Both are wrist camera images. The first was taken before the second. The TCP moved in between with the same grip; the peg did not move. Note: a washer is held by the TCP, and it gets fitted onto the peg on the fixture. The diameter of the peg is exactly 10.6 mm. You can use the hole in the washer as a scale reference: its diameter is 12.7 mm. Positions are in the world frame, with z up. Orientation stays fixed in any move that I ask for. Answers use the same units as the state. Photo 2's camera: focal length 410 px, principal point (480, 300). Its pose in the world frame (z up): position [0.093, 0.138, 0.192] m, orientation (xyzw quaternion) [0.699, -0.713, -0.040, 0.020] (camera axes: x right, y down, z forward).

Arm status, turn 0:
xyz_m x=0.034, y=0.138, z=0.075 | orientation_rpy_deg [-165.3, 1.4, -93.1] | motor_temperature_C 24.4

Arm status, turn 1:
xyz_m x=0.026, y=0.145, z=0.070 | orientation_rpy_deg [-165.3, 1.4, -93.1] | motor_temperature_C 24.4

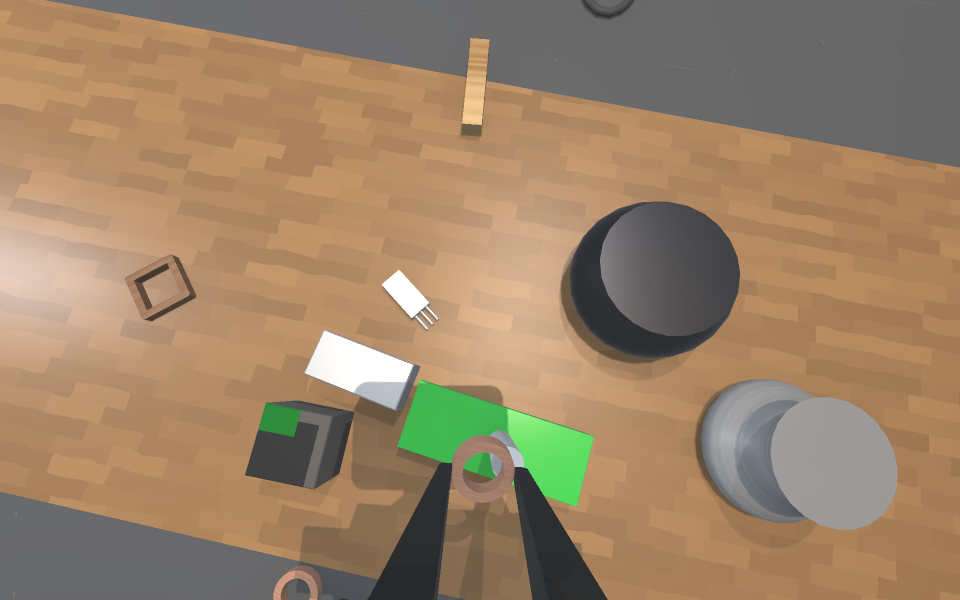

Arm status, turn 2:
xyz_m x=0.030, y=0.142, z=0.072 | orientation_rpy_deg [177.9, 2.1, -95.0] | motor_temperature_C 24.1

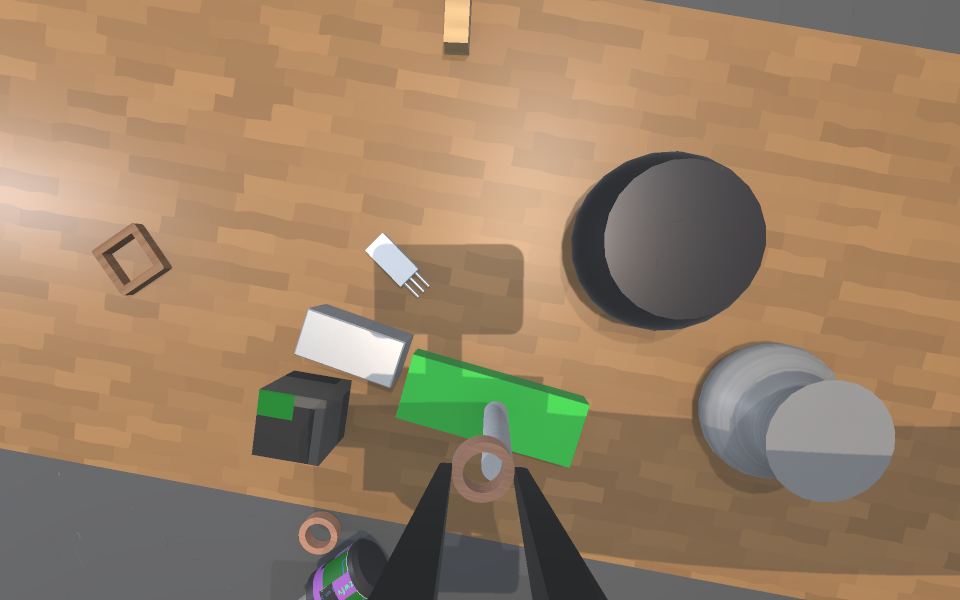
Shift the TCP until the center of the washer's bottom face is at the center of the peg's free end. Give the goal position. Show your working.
Now at x=0.030, y=0.142, z=0.072
Move by x=-0.004, y=-0.005, z=-0.006
x: 0.030 - 0.004 = 0.026
y: 0.142 - 0.005 = 0.137
z: 0.072 - 0.006 = 0.066
Final answer: x=0.026, y=0.137, z=0.066

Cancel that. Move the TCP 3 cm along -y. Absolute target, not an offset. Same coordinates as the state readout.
x=0.030, y=0.112, z=0.072

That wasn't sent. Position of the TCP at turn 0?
x=0.034, y=0.138, z=0.075
